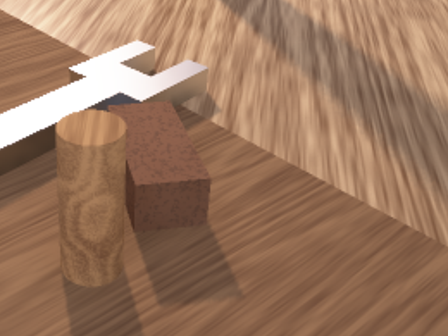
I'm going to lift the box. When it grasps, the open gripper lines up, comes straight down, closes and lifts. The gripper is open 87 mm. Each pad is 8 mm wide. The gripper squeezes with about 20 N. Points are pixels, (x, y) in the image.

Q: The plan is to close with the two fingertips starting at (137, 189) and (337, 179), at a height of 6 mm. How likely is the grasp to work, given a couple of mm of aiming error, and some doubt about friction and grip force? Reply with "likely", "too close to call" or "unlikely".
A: unlikely
